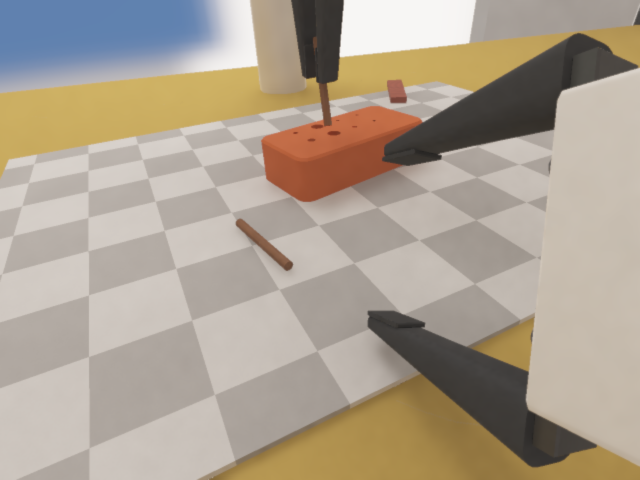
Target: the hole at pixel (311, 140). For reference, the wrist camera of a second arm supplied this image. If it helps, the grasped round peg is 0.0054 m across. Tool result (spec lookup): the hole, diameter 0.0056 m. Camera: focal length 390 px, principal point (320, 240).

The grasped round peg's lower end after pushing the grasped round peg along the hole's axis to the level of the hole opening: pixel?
(328, 139)
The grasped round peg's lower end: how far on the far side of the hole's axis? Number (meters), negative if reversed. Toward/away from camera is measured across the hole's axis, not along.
-0.0013
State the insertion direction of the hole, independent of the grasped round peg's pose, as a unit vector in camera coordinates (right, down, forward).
[0.04, 0.82, 0.57]
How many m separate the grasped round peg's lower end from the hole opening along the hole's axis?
0.0097 m
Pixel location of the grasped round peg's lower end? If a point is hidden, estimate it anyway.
(328, 125)
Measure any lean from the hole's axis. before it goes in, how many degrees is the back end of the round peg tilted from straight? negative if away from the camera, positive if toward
-23°
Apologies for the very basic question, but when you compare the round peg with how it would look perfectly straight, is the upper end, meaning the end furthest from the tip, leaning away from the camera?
Yes
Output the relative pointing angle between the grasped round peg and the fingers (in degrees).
23 deg
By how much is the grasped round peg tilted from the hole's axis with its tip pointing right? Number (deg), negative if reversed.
5
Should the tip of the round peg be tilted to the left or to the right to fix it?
The tip should be tilted to the left.
